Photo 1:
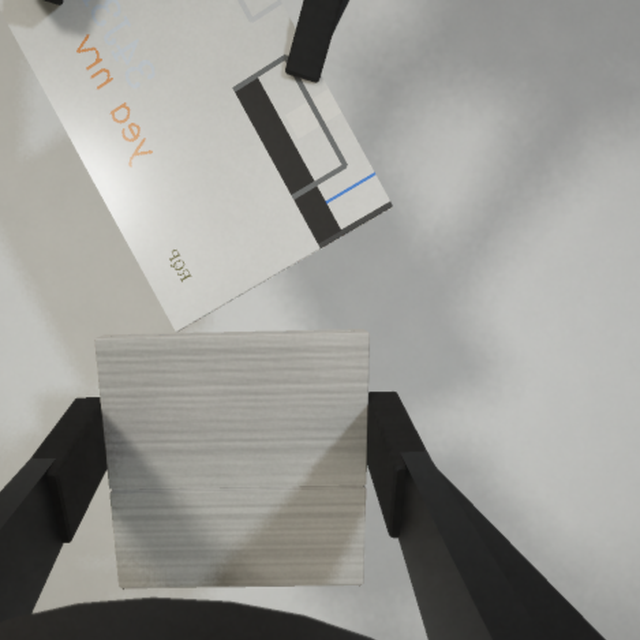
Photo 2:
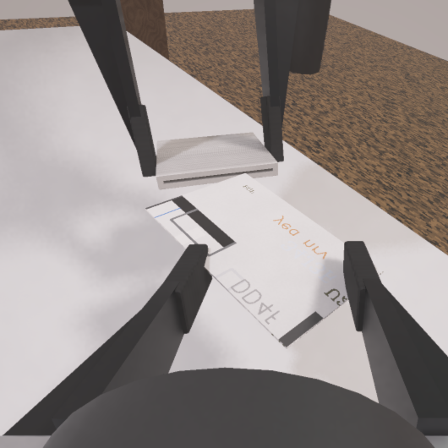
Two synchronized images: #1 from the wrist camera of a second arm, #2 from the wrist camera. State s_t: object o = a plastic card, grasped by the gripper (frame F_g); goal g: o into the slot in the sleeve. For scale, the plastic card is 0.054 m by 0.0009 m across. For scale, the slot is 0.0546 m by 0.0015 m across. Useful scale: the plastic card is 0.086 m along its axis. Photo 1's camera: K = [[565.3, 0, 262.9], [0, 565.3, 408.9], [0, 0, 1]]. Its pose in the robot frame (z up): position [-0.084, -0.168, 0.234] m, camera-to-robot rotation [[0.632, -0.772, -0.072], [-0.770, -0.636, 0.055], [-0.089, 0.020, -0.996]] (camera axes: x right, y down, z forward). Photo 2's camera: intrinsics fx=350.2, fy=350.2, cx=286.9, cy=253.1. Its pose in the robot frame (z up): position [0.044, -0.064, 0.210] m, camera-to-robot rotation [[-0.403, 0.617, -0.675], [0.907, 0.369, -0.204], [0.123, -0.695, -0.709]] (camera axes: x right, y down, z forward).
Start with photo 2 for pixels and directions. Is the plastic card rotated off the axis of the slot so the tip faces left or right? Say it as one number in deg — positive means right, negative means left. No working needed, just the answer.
-25
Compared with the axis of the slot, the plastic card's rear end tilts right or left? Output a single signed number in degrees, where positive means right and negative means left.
25
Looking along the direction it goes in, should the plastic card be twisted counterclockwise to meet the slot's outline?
Yes.
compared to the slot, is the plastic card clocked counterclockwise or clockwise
clockwise
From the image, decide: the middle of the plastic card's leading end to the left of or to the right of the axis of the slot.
left
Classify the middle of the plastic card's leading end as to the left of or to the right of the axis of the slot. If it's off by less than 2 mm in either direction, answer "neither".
left
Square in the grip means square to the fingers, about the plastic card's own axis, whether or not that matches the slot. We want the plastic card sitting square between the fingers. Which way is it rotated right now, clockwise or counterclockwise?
Right now it's rotated clockwise, by 14°.
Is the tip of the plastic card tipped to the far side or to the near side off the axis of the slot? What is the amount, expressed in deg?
near side, 18°
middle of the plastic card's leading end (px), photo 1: (281, 271)
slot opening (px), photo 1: (232, 333)
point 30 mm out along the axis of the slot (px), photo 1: (227, 190)
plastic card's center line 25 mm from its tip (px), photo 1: (226, 171)
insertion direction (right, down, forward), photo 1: [0.02, 0.97, 0.25]
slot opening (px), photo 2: (220, 175)
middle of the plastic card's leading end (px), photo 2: (199, 189)
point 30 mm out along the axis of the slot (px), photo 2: (229, 200)
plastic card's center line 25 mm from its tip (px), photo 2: (233, 217)
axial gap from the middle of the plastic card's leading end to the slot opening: 13.2 mm
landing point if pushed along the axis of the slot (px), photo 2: (197, 179)
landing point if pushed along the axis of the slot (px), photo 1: (282, 332)
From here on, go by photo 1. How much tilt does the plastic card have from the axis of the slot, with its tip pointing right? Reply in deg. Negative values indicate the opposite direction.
27
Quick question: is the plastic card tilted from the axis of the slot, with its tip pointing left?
no
